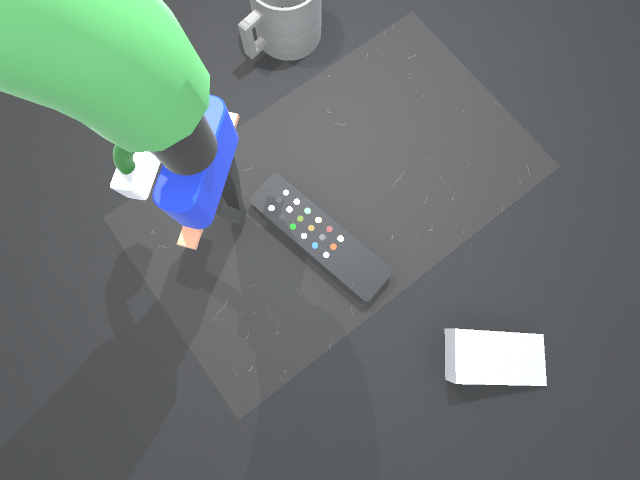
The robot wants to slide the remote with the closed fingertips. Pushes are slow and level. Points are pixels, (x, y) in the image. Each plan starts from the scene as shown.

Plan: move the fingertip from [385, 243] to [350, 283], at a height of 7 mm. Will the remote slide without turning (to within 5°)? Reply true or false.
false

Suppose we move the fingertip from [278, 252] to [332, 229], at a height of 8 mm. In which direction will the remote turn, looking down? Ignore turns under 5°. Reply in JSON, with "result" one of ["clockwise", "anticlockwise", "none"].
{"result": "clockwise"}

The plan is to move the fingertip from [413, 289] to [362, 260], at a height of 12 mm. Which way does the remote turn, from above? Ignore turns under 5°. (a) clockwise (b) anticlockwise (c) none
c

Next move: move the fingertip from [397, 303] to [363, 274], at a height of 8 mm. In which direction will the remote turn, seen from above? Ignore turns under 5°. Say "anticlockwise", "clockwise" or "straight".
straight

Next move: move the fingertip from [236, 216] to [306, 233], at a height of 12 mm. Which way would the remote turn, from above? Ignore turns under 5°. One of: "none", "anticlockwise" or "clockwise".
clockwise

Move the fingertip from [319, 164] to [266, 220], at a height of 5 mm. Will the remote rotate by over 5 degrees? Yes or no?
Yes
